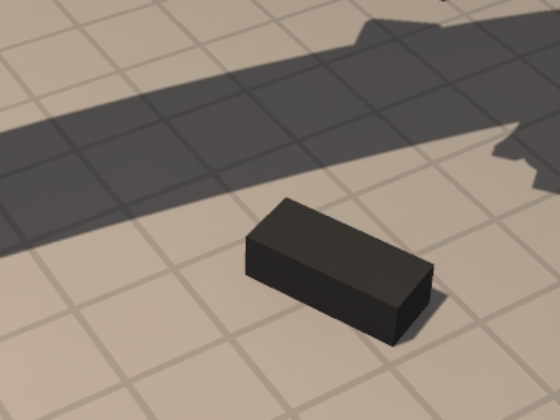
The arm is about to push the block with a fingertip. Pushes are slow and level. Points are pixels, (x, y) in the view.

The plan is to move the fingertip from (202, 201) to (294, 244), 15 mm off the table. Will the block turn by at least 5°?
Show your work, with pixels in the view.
In the view, it goes mostly right.
The center of mass is at (338, 269).
The push's line passes through the center of mass.
Pushing right, through the center of mass, slides it with almost no turn.
Answer: No
